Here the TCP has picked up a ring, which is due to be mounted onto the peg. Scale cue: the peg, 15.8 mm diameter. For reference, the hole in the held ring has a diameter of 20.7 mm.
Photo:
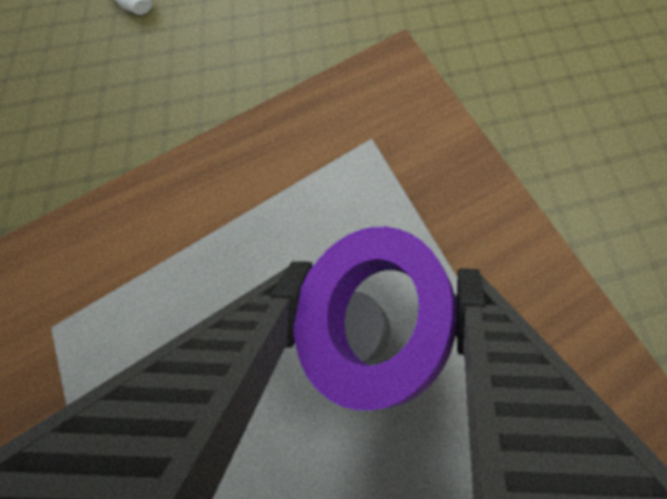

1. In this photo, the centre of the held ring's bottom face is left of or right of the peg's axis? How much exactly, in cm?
0.9 cm right
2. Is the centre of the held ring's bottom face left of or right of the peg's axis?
right
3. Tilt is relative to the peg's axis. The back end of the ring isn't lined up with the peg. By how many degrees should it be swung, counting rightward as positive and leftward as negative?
+9°
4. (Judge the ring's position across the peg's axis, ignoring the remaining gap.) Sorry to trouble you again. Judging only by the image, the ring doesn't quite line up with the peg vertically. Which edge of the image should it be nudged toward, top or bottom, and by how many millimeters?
Bottom, 2 mm
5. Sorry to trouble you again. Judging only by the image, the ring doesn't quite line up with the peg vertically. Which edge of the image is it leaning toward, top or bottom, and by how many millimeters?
Top, 2 mm
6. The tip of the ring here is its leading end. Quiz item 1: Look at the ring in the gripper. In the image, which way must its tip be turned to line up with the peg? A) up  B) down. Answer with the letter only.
A
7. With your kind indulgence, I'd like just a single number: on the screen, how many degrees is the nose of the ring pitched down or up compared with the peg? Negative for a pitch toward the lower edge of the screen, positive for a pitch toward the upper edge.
-2°
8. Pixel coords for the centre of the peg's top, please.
[351, 326]
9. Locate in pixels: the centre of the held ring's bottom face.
[386, 316]
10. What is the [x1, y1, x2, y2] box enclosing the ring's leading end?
[315, 240, 457, 407]
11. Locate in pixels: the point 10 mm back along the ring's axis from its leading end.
[376, 311]
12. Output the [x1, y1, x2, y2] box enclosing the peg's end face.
[319, 291, 383, 365]
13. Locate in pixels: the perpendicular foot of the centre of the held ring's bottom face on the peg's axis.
[349, 326]
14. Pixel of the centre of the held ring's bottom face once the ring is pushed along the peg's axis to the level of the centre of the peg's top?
[387, 317]
